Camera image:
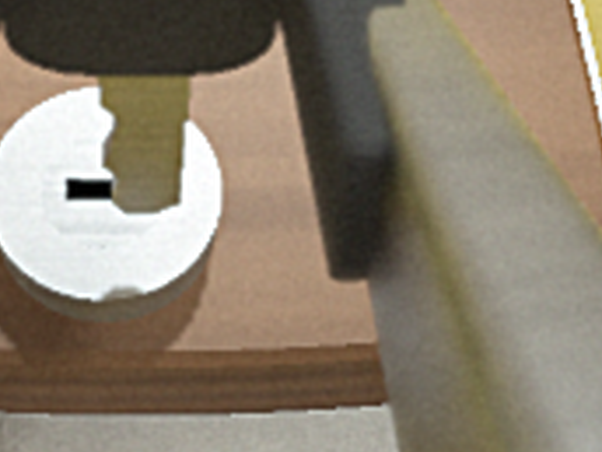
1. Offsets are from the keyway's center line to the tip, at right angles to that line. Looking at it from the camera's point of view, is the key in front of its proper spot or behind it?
front

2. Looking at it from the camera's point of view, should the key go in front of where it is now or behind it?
behind

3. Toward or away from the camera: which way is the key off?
Toward the camera

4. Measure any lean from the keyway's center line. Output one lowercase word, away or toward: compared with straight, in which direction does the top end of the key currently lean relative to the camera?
away

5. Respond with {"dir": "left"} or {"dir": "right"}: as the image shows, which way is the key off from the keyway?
{"dir": "right"}

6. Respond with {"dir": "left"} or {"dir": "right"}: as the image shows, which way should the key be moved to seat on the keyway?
{"dir": "left"}
